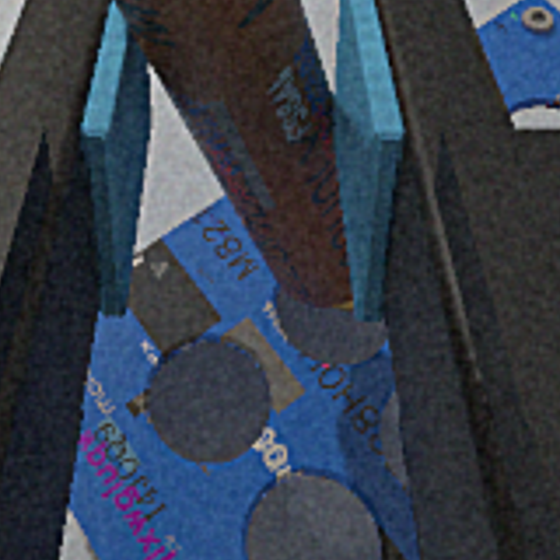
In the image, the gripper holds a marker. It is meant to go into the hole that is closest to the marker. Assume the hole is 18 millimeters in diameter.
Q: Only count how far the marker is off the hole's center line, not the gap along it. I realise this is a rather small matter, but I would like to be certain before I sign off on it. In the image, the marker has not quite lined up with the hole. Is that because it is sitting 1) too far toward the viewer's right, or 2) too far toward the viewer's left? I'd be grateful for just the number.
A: 1
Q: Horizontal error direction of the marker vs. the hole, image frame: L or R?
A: R
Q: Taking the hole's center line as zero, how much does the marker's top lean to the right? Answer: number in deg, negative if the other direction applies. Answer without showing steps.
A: -14
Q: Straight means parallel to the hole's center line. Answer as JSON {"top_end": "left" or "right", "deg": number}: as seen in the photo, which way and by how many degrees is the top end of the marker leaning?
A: {"top_end": "left", "deg": 14}
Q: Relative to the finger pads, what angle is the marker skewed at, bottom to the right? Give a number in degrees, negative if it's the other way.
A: 15
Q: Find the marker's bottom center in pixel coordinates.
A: [350, 308]
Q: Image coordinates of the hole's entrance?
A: [335, 306]
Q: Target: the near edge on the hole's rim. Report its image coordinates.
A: [321, 361]
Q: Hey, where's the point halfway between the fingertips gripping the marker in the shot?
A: [241, 45]
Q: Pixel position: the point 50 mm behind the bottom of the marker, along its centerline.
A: [275, 142]
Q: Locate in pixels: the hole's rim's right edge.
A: [393, 322]
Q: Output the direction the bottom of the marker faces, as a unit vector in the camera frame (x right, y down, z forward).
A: [0.30, 0.56, 0.78]
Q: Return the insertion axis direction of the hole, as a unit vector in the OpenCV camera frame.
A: [0.05, 0.57, 0.82]
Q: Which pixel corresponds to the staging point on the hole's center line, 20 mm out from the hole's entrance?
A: [347, 251]
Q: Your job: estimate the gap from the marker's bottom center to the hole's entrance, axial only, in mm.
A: 1.9 mm
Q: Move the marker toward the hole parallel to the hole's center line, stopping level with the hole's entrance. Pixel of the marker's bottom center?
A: [349, 312]
